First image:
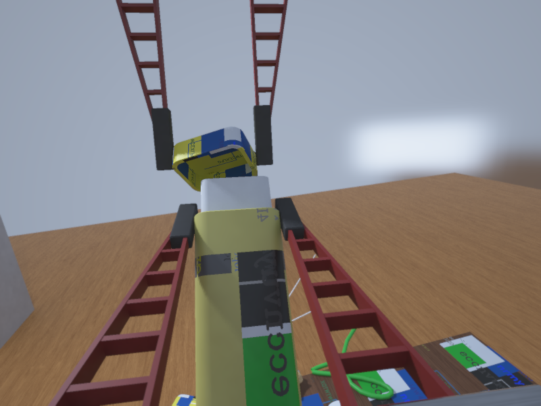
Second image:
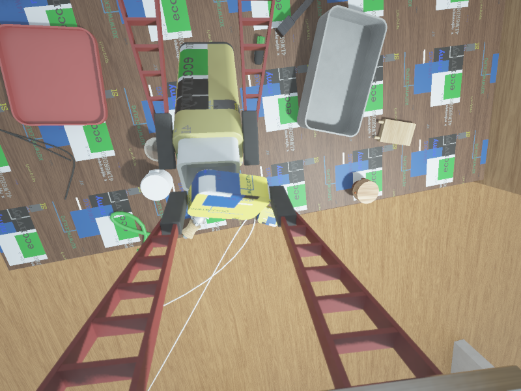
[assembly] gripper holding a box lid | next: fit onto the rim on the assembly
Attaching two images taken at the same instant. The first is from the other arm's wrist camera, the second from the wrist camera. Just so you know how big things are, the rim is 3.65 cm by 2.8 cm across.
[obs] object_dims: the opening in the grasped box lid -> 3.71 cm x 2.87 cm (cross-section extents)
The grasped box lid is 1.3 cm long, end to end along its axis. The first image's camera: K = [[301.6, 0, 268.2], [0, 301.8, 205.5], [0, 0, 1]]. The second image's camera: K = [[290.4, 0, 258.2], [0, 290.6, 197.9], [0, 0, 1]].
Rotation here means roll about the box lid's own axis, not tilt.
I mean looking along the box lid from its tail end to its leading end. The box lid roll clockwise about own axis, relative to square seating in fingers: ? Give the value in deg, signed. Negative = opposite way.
21

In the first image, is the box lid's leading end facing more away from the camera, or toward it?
Toward

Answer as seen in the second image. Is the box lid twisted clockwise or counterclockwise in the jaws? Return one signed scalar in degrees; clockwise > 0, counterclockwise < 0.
21

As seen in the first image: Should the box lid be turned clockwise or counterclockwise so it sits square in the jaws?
Clockwise
